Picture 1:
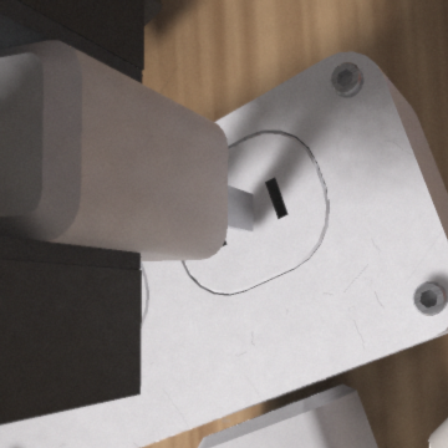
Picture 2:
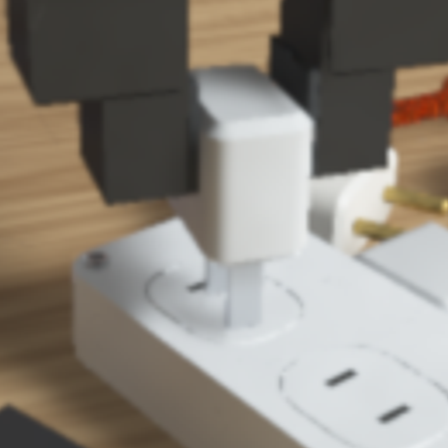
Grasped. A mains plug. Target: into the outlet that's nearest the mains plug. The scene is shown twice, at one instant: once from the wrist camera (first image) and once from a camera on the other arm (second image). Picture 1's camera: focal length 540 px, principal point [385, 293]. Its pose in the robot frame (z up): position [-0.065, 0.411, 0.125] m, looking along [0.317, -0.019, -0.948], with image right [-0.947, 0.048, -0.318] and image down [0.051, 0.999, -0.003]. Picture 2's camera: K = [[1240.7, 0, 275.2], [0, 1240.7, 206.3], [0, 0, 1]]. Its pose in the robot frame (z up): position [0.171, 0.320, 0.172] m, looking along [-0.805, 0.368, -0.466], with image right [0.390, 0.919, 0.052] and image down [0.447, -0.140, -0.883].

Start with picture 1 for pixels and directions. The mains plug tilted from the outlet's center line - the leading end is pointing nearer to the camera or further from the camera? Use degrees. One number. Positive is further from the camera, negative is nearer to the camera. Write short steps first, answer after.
If it were straight, the mains plug would be seen about 37° from end-on
It's seen about 36° from end-on
Its rear end leans 37 - 36 = 1° nearer to the camera, so its leading end points further from the camera
=> 1
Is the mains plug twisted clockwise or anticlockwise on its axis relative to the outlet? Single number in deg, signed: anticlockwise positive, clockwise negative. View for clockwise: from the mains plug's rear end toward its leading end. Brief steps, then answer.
Across its leading end, its midline runs from [217, 233] to [218, 197]
Matched to the outlet, that would run from [223, 232] to [212, 198]
So it's rolled about 21° clockwise
=> -21
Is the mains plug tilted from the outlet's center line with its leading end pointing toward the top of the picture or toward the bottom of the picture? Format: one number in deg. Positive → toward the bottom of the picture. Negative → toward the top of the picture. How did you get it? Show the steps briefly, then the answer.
Leading end at [218, 215]
30 mm back along its center line: [67, 176]
If it were straight, that would be at [63, 179]
The difference has a component of 4.5 px toward the top of the picture
At about 8.44 px/mm, that's 4.5 / 8.44 = 0.5 mm
Its rear end leans asin(0.5 / 30) = 1° that way, so its leading end points toward the bottom of the picture
=> 1
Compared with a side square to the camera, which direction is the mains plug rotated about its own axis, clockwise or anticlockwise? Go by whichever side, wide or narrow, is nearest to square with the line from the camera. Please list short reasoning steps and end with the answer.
Across its leading end, its midline runs from [217, 233] to [218, 197]
Square to the camera, that would run from [213, 233] to [222, 197]
So it's rolled about 15° anticlockwise
=> anticlockwise
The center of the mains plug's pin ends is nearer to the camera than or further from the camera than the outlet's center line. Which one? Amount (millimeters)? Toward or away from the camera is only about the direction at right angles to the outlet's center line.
further, 4.9 mm
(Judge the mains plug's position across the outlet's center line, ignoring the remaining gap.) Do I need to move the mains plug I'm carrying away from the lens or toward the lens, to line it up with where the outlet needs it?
I need to move it toward the lens.
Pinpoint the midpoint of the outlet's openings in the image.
[245, 213]
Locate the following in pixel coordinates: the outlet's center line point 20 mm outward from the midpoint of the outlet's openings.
[162, 192]
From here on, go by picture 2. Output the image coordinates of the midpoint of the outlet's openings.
[223, 298]
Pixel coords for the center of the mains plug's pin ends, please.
[232, 309]
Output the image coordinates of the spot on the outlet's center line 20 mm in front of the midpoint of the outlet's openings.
[227, 205]
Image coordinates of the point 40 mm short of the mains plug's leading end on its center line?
[236, 110]
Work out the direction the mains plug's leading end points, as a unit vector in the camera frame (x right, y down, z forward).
[-0.03, 0.89, 0.46]
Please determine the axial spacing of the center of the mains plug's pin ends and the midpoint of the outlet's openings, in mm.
0.7 mm
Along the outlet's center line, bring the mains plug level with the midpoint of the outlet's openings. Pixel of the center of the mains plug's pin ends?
[232, 312]
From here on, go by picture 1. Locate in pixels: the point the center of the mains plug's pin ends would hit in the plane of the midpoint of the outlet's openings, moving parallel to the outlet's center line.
[220, 215]
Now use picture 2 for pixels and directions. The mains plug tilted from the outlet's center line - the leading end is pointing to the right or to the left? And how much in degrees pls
right, 1°
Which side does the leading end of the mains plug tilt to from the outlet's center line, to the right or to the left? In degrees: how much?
right, 1°
